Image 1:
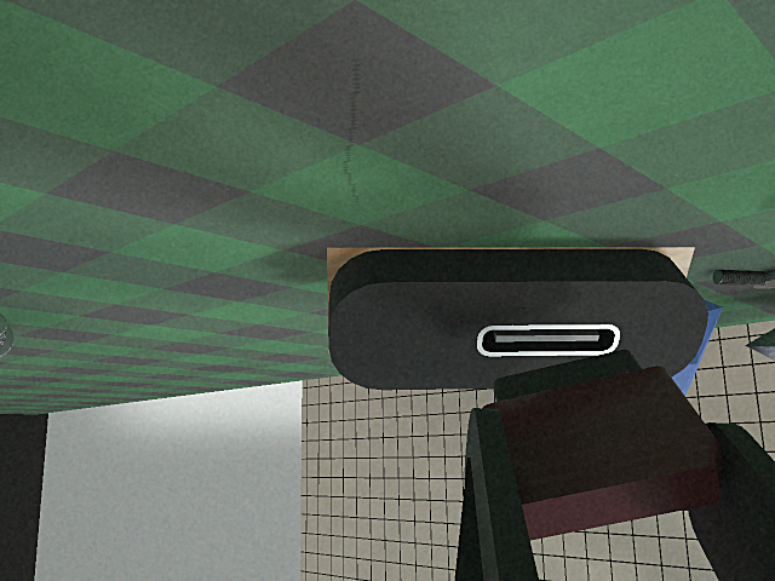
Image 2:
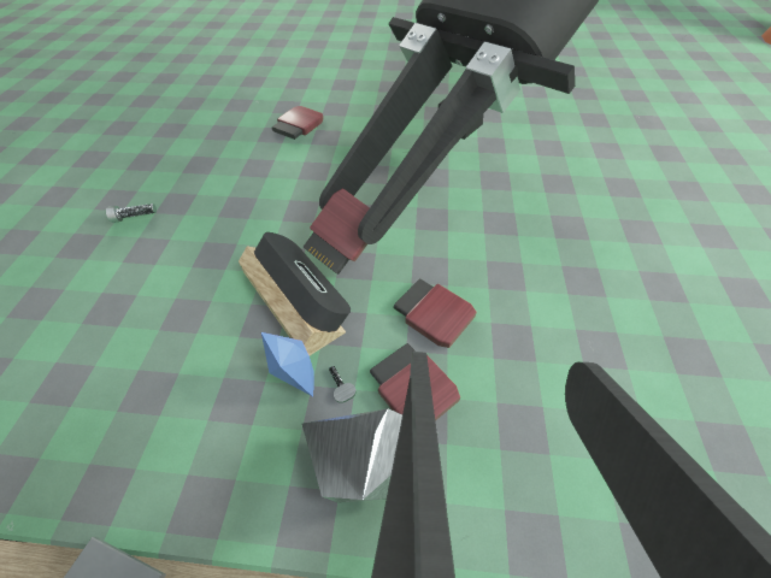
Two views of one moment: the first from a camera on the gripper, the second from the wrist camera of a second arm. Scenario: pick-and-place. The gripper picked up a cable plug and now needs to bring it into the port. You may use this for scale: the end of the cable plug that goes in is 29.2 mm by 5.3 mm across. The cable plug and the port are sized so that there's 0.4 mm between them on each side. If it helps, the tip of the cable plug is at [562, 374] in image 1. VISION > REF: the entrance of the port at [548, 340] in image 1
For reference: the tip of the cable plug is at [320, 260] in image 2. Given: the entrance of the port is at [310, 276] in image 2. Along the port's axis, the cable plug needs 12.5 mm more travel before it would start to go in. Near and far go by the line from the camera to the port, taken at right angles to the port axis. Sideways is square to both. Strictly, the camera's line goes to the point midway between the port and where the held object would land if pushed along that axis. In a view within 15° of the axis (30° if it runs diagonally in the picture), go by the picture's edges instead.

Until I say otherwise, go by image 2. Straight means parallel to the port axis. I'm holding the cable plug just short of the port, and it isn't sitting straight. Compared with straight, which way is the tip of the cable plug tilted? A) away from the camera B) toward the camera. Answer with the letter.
B
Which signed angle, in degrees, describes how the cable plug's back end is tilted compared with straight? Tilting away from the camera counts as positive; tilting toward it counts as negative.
+13°
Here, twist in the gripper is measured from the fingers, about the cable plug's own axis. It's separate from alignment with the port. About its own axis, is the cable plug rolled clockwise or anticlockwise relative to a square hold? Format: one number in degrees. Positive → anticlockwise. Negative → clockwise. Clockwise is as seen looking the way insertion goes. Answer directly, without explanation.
18
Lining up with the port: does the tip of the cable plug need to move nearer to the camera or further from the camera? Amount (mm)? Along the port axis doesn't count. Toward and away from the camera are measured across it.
0.2 mm nearer
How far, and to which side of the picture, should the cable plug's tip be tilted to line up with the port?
3° to the right
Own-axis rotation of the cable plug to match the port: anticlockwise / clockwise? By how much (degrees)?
17° clockwise
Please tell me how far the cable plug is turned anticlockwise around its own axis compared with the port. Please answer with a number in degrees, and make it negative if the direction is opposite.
17
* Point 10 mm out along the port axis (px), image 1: [560, 367]
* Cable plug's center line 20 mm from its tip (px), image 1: [583, 423]
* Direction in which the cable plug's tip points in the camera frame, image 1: [0.04, -0.34, 0.94]
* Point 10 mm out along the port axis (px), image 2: [318, 263]
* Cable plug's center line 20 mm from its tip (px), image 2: [339, 234]
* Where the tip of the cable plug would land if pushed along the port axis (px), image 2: [310, 276]
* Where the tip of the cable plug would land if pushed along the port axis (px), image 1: [547, 339]
